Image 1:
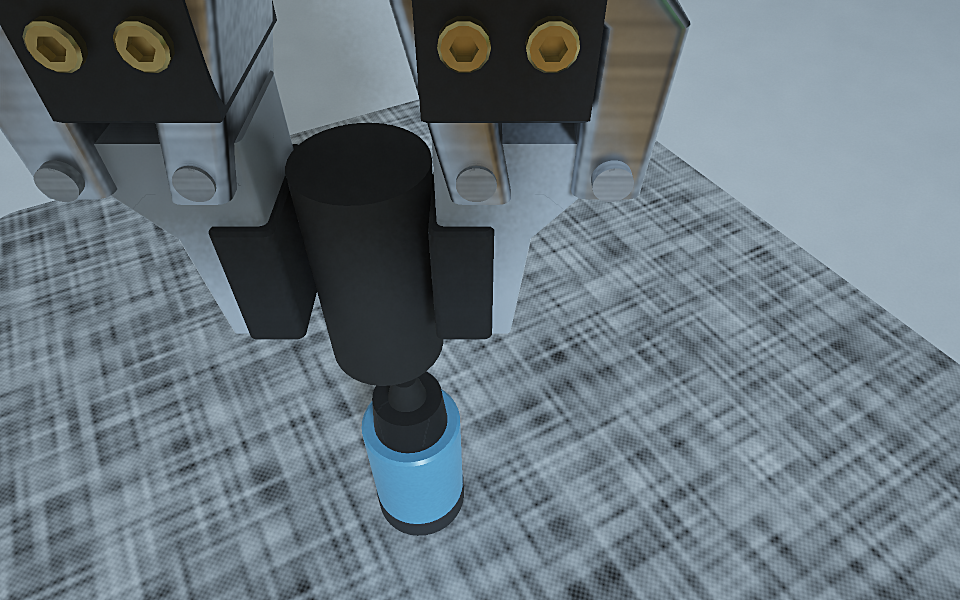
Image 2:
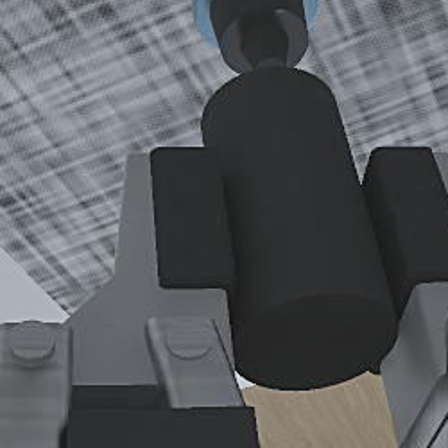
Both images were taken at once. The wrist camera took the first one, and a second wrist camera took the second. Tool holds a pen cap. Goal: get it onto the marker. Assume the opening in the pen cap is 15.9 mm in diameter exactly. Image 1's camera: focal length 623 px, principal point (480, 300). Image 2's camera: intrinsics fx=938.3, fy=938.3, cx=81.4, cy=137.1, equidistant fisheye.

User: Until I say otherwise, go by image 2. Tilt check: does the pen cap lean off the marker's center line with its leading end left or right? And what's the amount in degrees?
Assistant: 0°
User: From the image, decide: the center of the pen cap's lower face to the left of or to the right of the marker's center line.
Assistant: Left
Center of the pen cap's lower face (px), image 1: (389, 342)
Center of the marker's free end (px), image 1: (404, 377)
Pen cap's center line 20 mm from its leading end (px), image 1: (375, 257)
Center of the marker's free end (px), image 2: (270, 69)
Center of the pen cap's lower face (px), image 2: (269, 119)
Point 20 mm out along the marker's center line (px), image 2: (293, 168)
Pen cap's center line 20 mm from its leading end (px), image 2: (292, 229)
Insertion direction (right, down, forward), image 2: [0.00, -0.69, 0.72]
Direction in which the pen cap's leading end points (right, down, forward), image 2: [0.00, -0.68, 0.73]
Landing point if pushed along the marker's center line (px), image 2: (258, 69)
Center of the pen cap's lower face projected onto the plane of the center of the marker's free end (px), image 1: (395, 377)
